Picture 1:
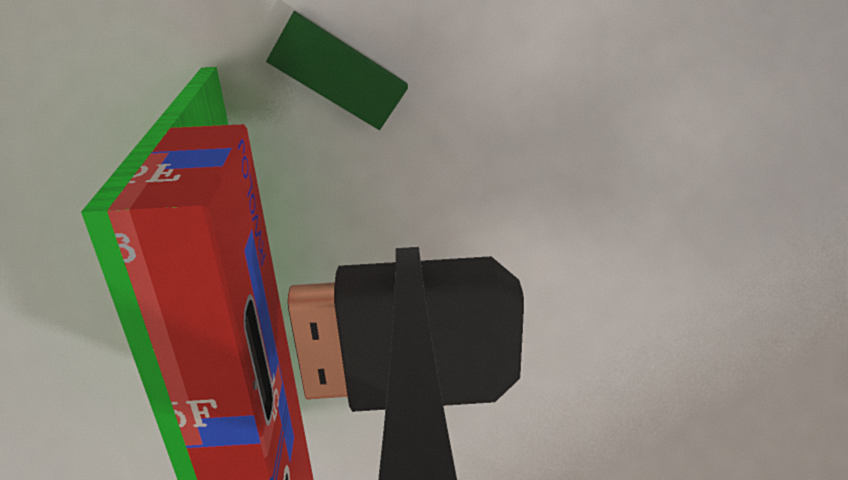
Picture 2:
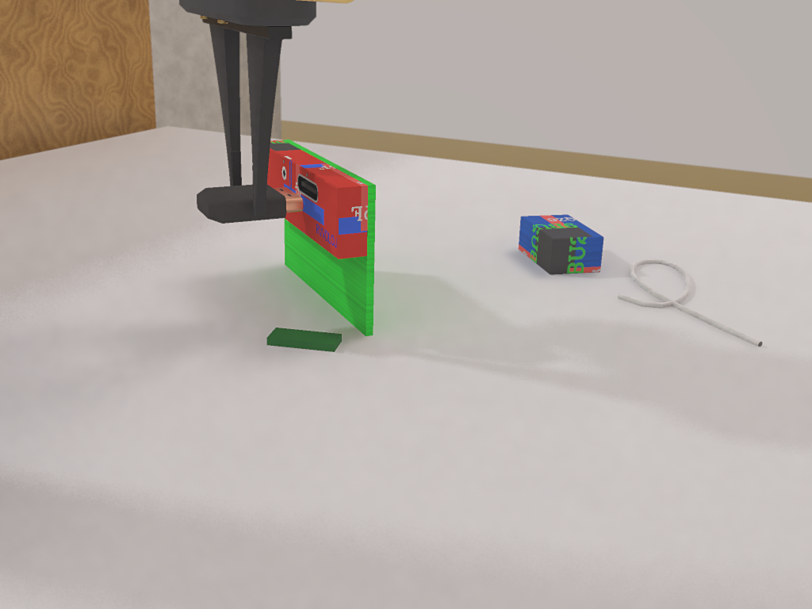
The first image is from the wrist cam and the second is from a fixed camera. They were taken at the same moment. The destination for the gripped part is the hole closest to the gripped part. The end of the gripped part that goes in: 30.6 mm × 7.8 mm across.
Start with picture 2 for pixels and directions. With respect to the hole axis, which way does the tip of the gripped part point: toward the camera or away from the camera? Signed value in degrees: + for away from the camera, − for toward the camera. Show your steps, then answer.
If it were straight, the gripped part would be seen about 72° from end-on
It's seen about 71° from end-on
Its back end leans 72 - 71 = 1° toward the camera, so its tip points away from the camera
Answer: 1

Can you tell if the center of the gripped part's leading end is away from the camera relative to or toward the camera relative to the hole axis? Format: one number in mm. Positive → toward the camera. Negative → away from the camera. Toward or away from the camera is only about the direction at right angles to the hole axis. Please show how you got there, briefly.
Picture 2: tip at (293, 198), hole at (307, 187)
Picture 1: tip at (298, 344), hole at (259, 362)
Let g be the gap along the axis, d the offset away from picture 2's camera, and s the offset downward in picture 2
s ≈ 5.4 mm
In picture 2 it looks 8.0 mm out along the axis: 0.94 g + 0.33 d = 8.0
In picture 1 it looks -3.5 mm across the axis (down is positive): 0.57 d - 0.82 s = -3.5
Solving: g = 7.9 mm, d = 1.6 mm
Answer: -1.6
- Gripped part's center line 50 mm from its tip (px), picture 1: (516, 330)
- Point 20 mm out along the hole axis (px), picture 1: (350, 356)
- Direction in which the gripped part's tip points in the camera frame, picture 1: [-1.00, 0.06, -0.02]
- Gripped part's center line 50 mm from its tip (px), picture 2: (203, 206)
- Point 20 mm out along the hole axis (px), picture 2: (272, 190)
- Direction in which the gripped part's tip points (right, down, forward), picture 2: [0.90, -0.12, 0.42]
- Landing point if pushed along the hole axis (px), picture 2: (307, 197)
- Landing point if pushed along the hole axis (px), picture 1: (264, 346)

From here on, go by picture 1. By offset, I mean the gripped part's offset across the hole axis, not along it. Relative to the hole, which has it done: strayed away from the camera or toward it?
away
